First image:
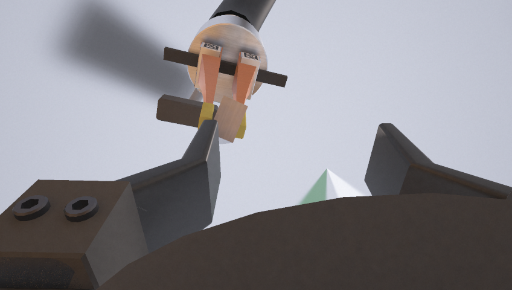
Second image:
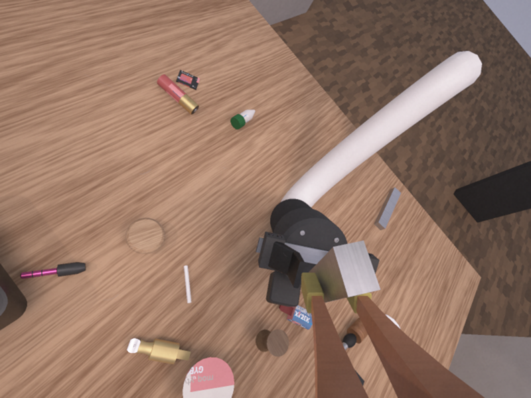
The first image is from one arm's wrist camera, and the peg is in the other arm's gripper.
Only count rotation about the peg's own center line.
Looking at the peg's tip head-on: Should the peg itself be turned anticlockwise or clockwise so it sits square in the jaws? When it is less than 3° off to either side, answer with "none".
anticlockwise

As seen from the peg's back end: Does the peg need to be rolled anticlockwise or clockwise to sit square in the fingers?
clockwise

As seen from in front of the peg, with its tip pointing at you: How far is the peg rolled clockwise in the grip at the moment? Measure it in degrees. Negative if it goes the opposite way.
12

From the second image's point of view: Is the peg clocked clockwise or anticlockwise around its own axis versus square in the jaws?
anticlockwise
